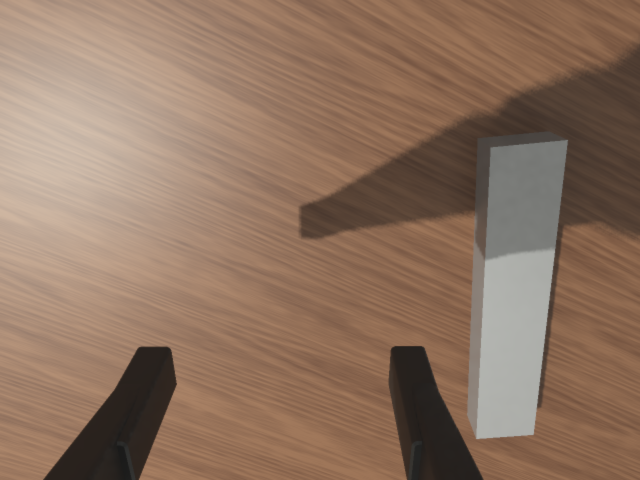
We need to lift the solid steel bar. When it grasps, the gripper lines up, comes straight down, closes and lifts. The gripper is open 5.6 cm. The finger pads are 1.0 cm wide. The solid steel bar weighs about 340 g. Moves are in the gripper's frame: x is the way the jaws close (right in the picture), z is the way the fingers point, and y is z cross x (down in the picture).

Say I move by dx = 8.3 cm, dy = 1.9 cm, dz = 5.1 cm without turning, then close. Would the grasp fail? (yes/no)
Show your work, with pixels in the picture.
Open fingertips: [439, 316] and [588, 316]
Their height above the table: 1.6 cm
Way in: clear.
Between the pads: nothing. They close 0.2 cm short of it.
Answer: yes
